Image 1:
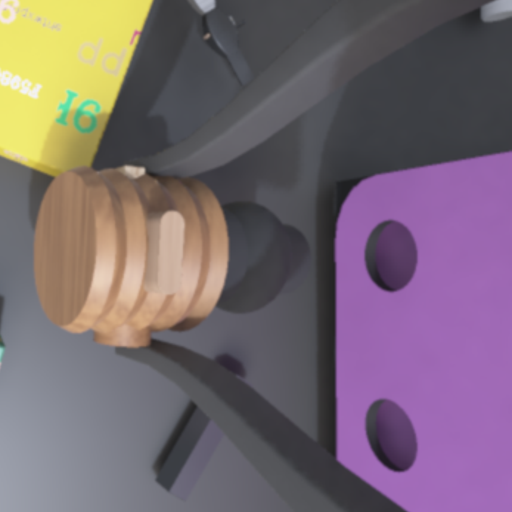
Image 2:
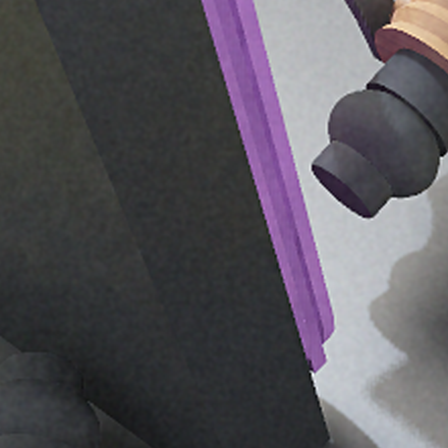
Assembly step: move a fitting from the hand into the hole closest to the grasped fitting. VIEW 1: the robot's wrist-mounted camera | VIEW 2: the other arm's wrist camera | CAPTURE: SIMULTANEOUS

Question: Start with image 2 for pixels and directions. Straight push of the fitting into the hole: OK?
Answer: Not yet. Tilt the fitting's rear end 5° down in the image and 14° away from the camera, pivoting on its tip. Move the fitting 2.5 mm up in the image and 3.7 mm towards the camera. Then slide it straight in.
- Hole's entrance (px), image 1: (389, 256)
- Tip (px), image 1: (283, 259)
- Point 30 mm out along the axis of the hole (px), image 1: (289, 259)
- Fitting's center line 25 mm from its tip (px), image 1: (211, 256)
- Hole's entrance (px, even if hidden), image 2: (254, 257)
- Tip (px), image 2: (340, 192)
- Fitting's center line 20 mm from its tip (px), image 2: (394, 132)
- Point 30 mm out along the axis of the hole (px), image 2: (341, 177)
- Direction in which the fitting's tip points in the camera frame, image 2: [-0.63, 0.74, -0.24]
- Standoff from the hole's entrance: 29.0 mm
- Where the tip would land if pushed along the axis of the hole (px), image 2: (258, 269)
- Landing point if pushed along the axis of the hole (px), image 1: (377, 256)
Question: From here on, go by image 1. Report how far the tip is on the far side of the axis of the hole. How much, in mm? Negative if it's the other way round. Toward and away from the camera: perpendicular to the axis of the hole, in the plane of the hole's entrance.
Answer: 4.5
